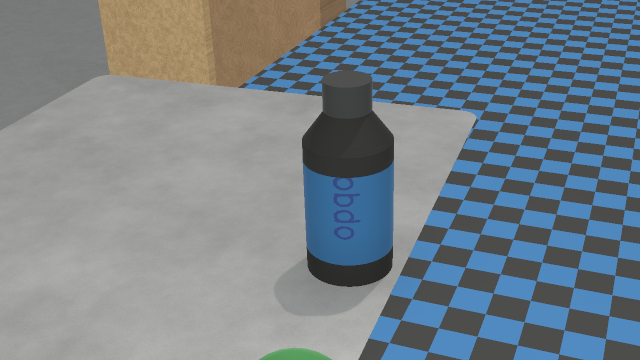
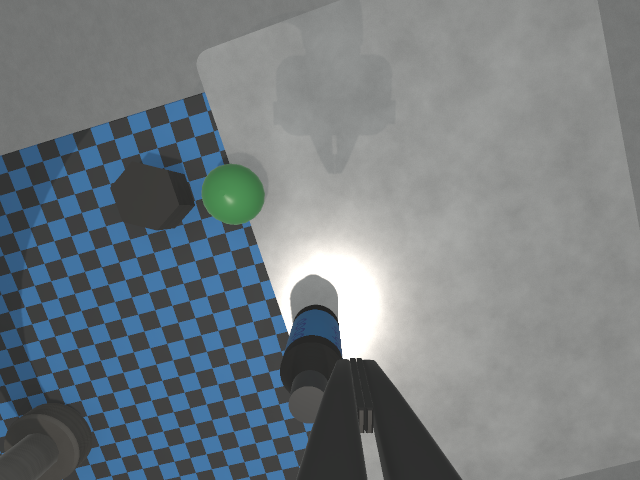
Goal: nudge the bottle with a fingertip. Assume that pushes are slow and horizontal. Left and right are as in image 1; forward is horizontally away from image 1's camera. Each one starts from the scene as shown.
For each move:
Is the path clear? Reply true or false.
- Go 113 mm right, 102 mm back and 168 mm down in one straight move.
true
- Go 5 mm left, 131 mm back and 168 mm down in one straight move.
true
